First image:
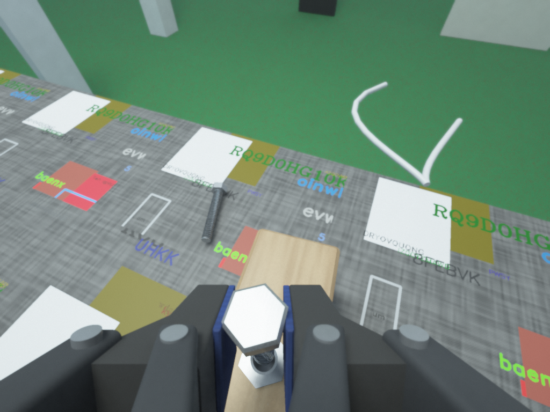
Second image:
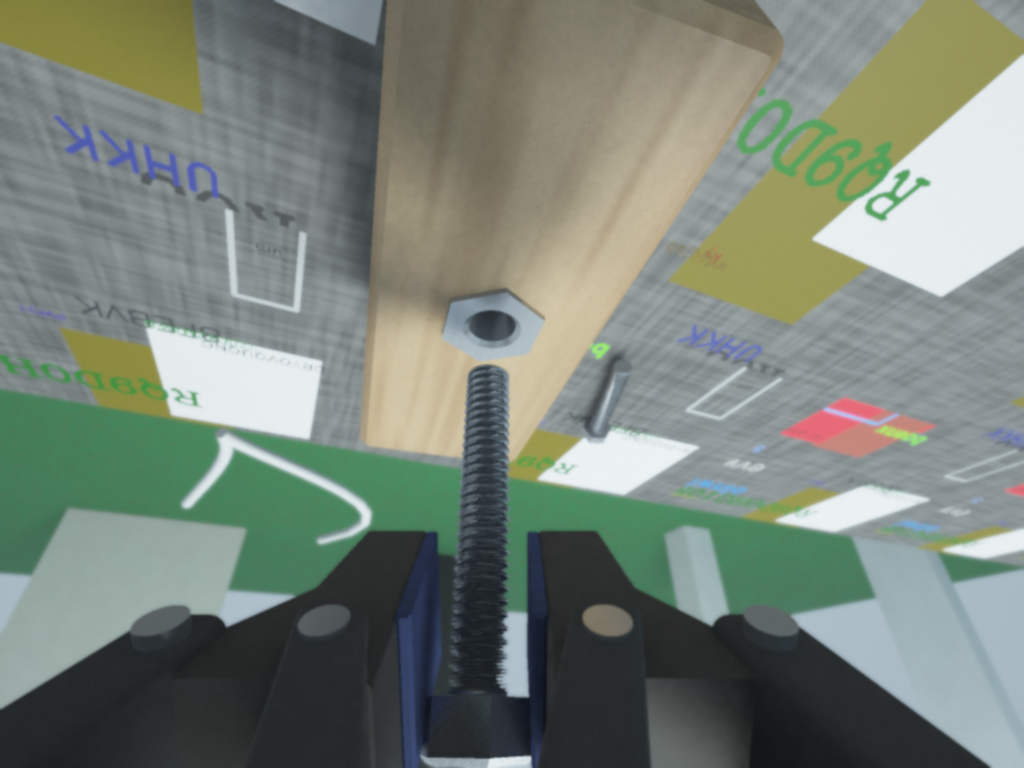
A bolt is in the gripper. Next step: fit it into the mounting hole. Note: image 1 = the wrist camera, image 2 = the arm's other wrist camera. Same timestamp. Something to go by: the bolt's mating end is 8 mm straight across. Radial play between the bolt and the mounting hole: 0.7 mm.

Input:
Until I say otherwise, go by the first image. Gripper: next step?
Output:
It's lined up and straight, so slide it straight in.
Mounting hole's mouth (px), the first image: (263, 358)
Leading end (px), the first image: (264, 353)
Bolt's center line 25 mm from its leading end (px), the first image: (261, 341)
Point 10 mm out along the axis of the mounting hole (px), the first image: (262, 355)
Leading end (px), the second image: (488, 375)
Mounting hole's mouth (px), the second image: (492, 330)
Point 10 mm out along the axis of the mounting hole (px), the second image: (490, 371)
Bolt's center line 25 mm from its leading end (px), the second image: (483, 506)
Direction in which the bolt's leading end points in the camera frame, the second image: [0.00, -0.82, 0.57]
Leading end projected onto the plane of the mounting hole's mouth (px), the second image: (489, 331)
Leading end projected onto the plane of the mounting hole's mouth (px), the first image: (265, 357)
